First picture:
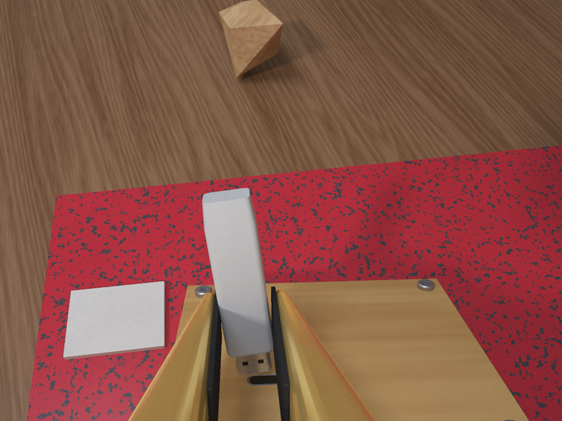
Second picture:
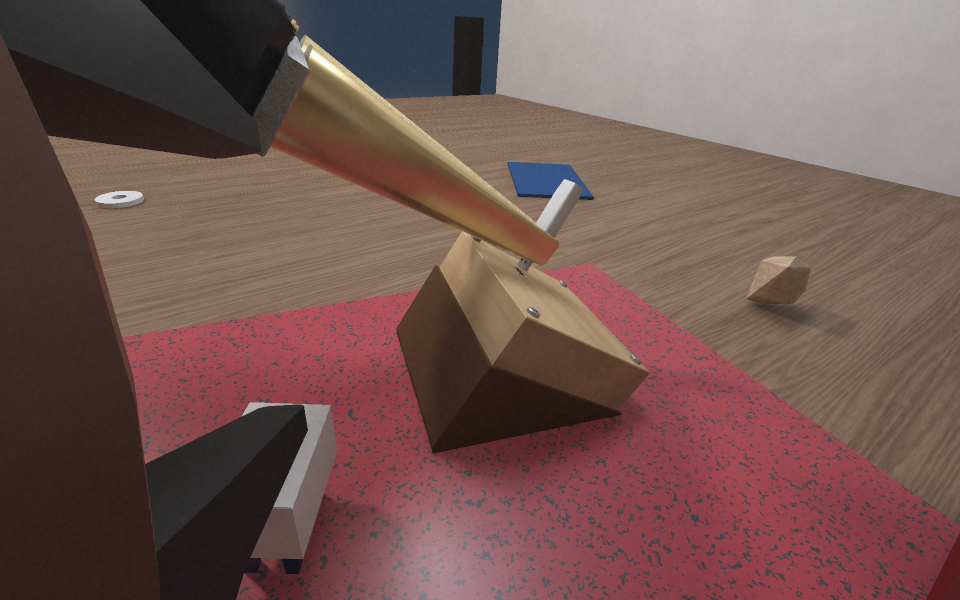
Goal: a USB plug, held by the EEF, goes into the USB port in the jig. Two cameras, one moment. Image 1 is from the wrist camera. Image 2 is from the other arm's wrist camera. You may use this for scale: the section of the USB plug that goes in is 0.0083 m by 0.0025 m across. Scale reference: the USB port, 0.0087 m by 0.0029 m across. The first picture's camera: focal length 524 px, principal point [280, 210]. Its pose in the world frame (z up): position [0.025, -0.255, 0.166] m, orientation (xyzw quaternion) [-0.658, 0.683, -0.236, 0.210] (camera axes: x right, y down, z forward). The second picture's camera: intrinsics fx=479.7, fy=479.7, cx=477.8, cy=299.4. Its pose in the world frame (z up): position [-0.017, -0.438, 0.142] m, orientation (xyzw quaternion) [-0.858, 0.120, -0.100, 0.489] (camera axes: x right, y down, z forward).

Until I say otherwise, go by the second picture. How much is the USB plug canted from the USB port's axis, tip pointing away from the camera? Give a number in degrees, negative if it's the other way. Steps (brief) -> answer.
If it were straight, the USB plug would be seen about 80° from end-on
It's seen about 86° from end-on
Its rear end leans 86 - 80 = 6° farther from the camera, so its tip points closer to the camera
So: -6
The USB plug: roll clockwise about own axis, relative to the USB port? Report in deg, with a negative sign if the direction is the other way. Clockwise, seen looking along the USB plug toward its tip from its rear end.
-2
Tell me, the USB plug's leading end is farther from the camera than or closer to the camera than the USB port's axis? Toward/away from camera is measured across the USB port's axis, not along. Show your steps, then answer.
The second picture: tip at [521, 268], USB port at [519, 271]
The first picture: tip at [254, 370], USB port at [267, 379]
Let g be the gap along the axis, d the offset away from the second picture's camera, and s the offset to the right in the second picture
s ≈ -0.2 mm
In the second picture it looks 2.0 mm out along the axis: 0.98 g + 0.19 d = 2.0
In the first picture it looks -2.9 mm across the axis (right is positive): -0.84 d + 0.55 s = -2.9
Solving: g = 1.4 mm, d = 3.3 mm
So: farther
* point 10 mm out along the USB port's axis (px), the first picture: [266, 344]
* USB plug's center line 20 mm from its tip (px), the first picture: [242, 298]
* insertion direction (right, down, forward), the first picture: [0.00, 0.92, 0.38]
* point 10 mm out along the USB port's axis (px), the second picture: [532, 254]
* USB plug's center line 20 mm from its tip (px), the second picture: [544, 231]
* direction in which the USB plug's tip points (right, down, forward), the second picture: [-0.51, 0.84, 0.18]
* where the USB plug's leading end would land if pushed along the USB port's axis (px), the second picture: [520, 270]
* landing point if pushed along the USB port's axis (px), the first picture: [254, 375]
